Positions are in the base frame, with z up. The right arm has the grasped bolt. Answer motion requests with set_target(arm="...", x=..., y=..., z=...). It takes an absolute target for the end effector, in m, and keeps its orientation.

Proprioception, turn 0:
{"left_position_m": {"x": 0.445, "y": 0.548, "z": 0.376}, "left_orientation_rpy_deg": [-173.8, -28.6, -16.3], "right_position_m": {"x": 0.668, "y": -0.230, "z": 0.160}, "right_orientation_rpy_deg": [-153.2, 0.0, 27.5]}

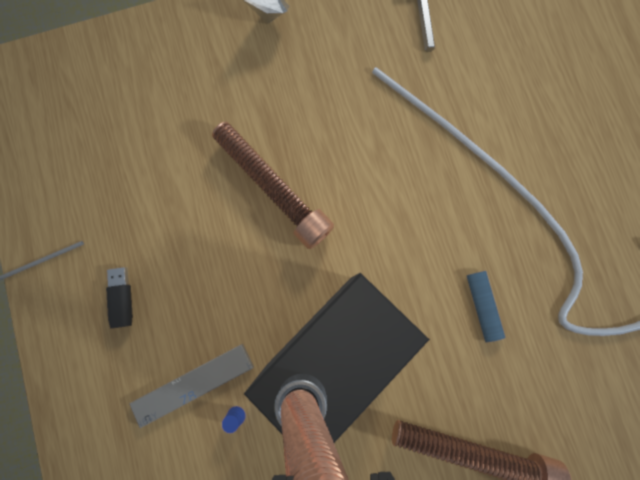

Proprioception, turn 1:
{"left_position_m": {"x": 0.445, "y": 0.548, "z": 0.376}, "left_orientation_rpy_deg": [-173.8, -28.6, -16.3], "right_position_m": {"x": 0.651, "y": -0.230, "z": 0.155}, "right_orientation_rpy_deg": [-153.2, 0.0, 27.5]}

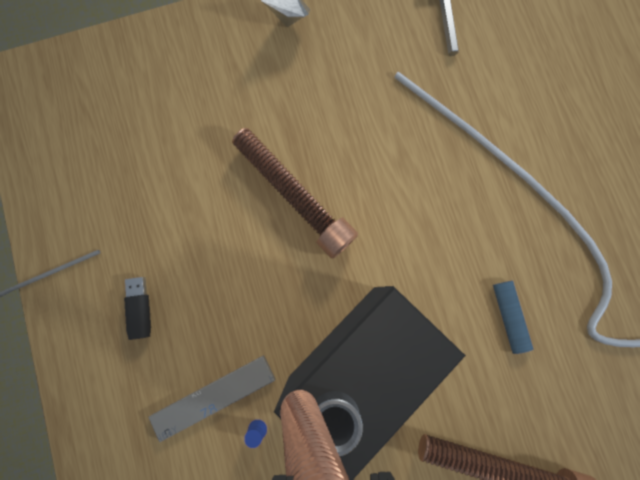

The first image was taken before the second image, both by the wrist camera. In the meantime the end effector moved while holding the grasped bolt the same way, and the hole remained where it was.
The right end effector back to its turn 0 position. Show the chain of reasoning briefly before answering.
Now at {"x": 0.651, "y": -0.230, "z": 0.155}
Move by {"x": 0.017, "y": 0.000, "z": 0.005}
x: 0.651 + 0.017 = 0.668
y: -0.230 + 0.000 = -0.230
z: 0.155 + 0.005 = 0.160
So: set_target(arm="right", x=0.668, y=-0.230, z=0.160)
